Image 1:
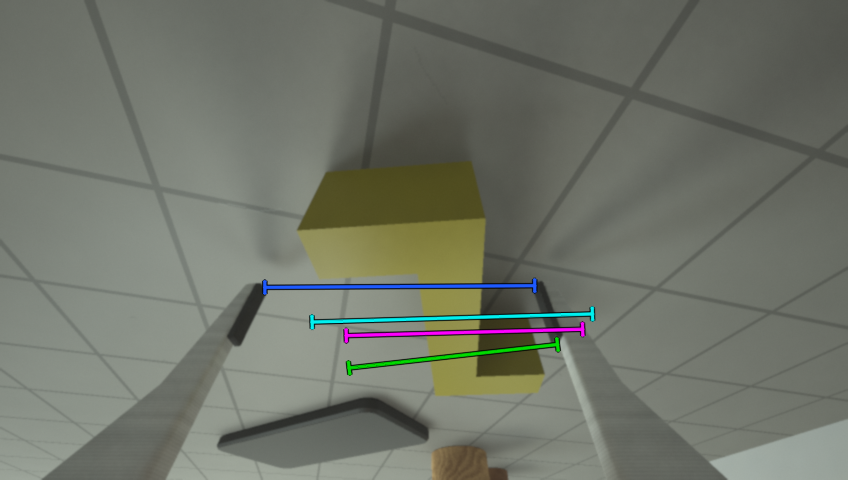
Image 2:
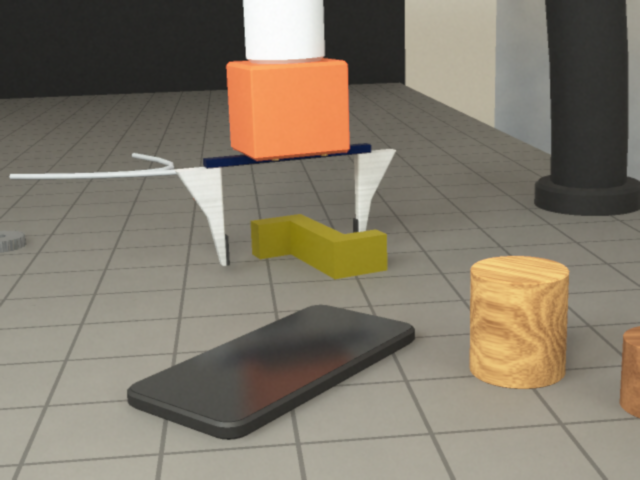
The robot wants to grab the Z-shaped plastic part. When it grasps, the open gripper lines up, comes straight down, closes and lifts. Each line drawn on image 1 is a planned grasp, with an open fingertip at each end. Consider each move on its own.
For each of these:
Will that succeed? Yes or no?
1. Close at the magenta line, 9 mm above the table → Yes
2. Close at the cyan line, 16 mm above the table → Yes
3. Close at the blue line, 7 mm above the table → Yes
